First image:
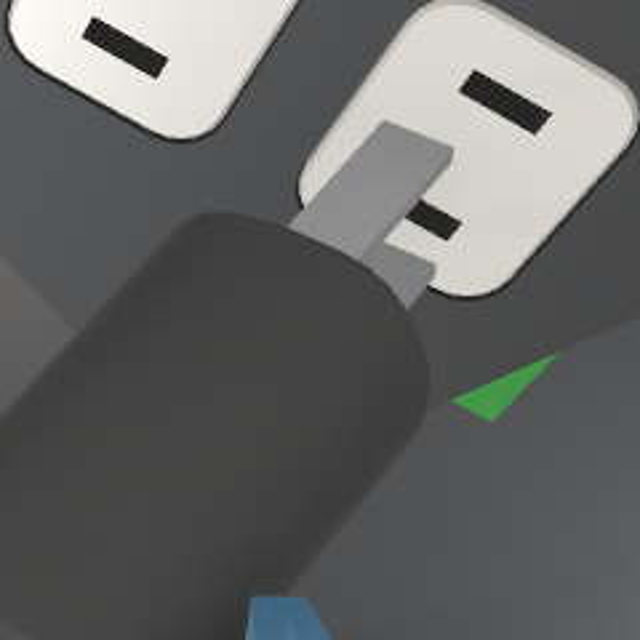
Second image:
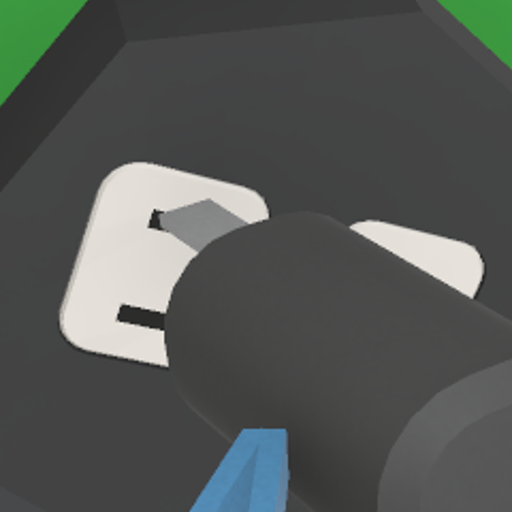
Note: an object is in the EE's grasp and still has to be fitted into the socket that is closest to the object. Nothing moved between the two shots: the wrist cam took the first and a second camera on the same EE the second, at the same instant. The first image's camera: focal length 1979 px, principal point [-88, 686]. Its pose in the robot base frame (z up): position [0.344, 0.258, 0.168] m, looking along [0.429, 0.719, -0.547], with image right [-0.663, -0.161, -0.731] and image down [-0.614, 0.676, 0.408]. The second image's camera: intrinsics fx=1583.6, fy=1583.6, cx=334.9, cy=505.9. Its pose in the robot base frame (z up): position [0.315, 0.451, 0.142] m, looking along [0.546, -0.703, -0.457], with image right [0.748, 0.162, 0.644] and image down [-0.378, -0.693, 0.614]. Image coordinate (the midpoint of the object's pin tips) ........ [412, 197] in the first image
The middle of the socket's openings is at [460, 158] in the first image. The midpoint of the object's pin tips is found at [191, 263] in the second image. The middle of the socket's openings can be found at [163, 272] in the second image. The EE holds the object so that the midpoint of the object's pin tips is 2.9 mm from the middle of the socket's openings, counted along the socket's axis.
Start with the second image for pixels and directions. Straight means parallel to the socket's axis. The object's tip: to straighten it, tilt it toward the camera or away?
Toward, by 5°.
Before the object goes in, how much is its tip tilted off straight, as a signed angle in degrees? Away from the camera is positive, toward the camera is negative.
+5°
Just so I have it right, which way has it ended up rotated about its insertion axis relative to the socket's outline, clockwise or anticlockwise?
Anticlockwise
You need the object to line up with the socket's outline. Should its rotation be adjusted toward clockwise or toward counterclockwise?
It should be adjusted toward clockwise.
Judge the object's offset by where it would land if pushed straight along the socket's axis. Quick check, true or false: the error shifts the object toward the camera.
True
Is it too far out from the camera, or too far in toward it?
Too far in toward the camera, 2 mm.
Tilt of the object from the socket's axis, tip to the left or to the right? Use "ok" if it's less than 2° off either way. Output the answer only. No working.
Left
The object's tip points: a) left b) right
a
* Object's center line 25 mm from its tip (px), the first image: [243, 392]
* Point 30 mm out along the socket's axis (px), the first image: [391, 401]
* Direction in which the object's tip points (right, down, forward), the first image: [0.62, -0.69, 0.37]
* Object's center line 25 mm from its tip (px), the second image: [302, 342]
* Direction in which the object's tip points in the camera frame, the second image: [-0.52, -0.43, 0.74]
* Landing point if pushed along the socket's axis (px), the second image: [187, 251]
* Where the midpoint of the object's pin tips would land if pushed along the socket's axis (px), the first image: [418, 177]
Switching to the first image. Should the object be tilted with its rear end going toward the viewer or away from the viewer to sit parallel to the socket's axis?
Toward
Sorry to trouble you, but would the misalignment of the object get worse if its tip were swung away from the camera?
No
